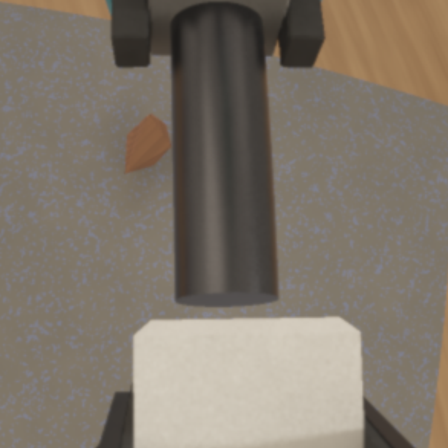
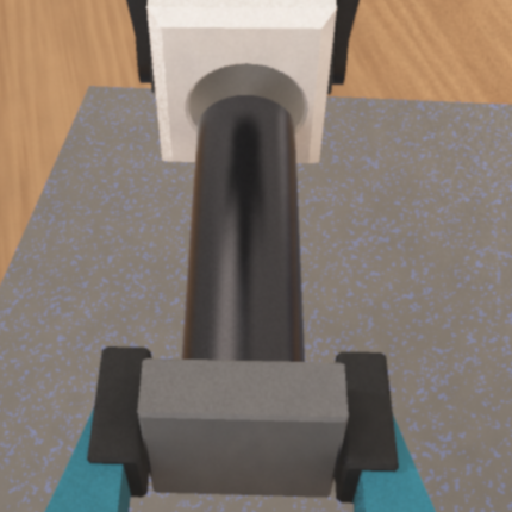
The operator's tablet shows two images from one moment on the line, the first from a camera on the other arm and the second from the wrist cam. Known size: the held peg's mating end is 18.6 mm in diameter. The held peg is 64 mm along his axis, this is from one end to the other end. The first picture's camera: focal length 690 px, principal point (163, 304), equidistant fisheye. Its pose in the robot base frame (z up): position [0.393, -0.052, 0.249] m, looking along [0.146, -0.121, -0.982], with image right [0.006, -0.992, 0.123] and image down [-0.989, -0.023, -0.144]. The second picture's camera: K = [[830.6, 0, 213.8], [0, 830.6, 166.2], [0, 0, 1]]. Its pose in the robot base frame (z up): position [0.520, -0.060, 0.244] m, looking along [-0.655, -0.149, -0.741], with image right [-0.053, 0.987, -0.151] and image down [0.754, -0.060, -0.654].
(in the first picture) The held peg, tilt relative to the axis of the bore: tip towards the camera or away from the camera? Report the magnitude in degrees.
0°
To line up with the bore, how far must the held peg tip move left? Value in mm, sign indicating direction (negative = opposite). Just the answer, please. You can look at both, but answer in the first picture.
0.0
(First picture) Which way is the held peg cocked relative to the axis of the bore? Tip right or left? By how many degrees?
0°
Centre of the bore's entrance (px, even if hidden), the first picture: (227, 331)
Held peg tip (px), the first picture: (227, 300)
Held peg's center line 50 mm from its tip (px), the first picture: (217, 48)
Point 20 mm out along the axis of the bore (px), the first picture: (224, 222)
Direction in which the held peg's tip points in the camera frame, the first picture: [0.01, 0.99, -0.13]
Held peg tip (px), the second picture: (246, 130)
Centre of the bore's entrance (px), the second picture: (246, 110)
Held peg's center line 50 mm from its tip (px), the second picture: (243, 370)
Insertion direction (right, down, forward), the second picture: [0.03, -0.75, 0.67]
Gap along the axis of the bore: 5.6 mm
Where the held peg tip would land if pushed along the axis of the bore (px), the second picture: (246, 110)
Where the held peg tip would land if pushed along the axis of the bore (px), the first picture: (227, 331)
